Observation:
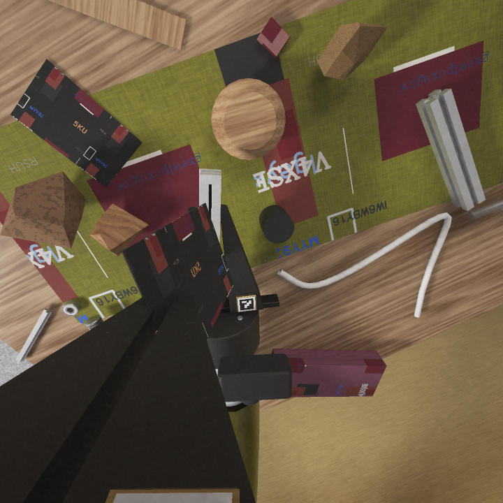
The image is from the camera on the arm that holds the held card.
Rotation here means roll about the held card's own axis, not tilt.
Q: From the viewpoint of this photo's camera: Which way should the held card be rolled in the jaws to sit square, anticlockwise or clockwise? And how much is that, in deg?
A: 20 degrees clockwise
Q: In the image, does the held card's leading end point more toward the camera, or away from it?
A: away
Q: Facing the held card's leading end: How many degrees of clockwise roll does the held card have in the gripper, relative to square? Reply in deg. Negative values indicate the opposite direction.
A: 20
